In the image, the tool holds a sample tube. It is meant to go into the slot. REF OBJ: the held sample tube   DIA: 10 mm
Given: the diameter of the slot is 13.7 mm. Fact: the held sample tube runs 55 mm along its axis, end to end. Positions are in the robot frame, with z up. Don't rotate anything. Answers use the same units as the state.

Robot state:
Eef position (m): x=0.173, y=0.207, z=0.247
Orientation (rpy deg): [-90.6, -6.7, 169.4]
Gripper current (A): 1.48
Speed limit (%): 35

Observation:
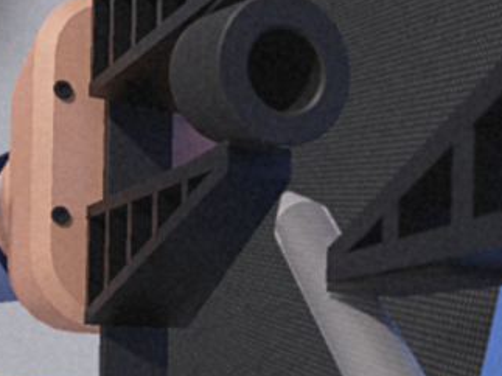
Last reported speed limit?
35%
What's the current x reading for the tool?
0.173 m
